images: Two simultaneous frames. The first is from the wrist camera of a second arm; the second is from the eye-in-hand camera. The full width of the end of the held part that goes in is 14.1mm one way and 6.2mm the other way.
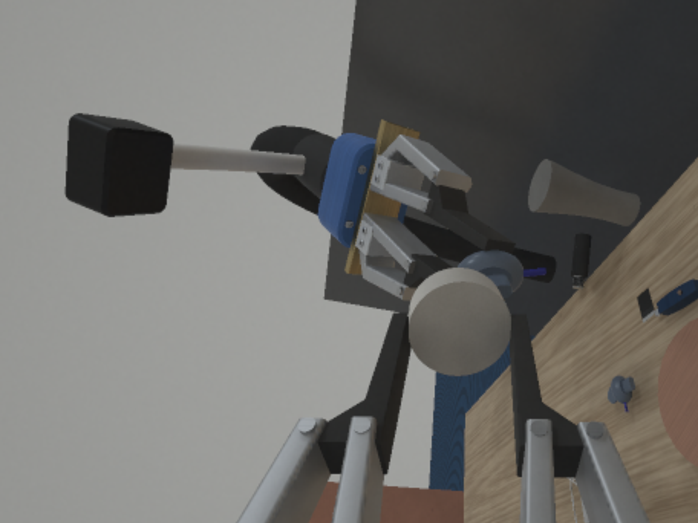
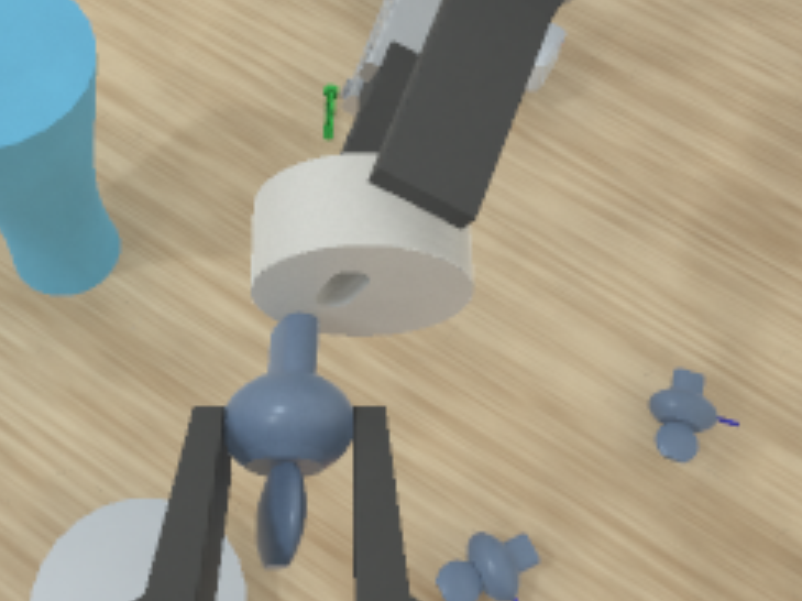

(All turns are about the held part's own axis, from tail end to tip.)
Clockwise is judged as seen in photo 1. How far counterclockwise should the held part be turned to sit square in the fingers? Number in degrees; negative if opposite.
-22
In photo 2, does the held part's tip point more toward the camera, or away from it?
Away
